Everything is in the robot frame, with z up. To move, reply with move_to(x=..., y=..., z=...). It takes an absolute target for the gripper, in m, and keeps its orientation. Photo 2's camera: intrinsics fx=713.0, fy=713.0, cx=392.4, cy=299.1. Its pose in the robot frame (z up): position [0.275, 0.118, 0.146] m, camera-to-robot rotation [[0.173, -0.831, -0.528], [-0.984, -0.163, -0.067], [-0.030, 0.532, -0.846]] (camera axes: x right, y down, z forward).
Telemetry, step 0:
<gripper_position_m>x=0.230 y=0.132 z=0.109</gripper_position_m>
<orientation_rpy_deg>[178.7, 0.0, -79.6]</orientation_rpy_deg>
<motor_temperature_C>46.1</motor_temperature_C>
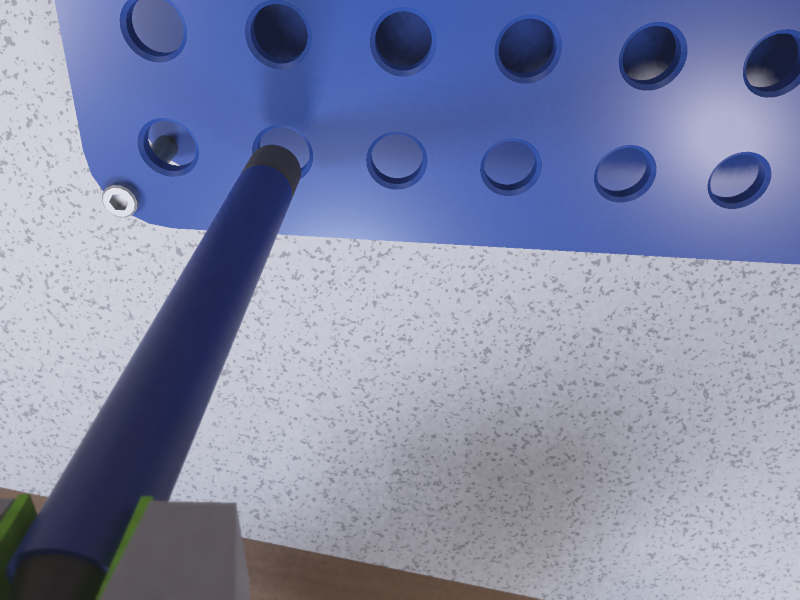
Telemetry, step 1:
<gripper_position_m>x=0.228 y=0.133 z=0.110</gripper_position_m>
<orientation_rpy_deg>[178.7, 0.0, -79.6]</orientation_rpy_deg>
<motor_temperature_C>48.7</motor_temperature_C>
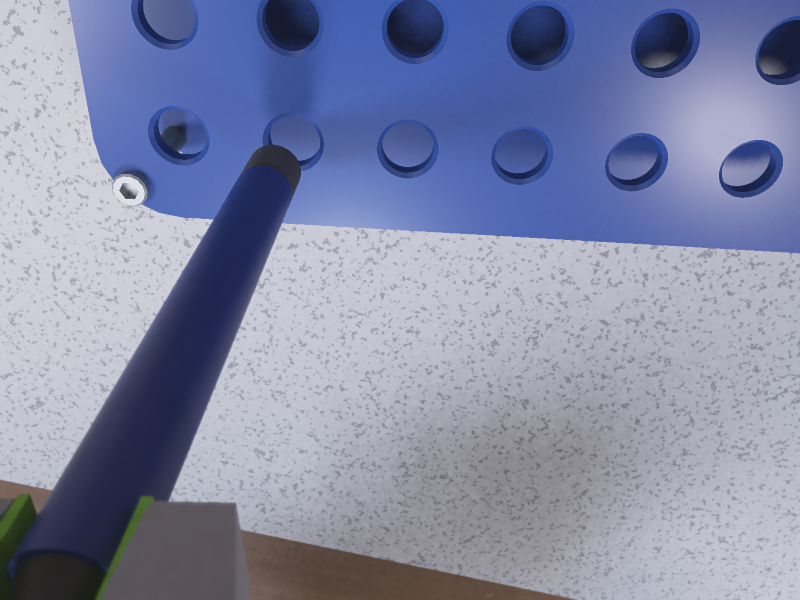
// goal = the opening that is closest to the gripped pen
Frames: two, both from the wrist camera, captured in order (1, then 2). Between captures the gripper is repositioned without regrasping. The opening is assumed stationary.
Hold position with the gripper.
move_to(x=0.228, y=0.133, z=0.110)

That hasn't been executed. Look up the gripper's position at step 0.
x=0.230 y=0.132 z=0.109
